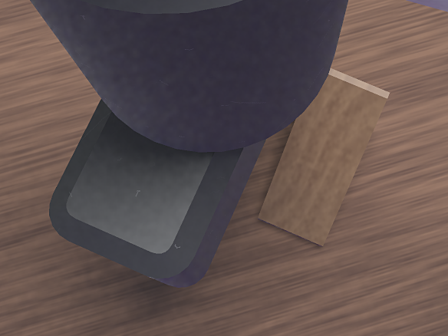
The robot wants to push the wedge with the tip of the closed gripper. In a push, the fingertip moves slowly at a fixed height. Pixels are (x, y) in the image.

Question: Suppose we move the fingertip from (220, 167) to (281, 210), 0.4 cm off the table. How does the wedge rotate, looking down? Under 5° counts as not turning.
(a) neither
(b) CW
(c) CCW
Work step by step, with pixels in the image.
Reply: In the image, it goes mostly right.
The center of mass is at (326, 144). Projected to the push's height, it's at (324, 150).
The push's line passes below the center of mass.
Pushing right, below the center of mass, turns it counterclockwise.
Answer: c
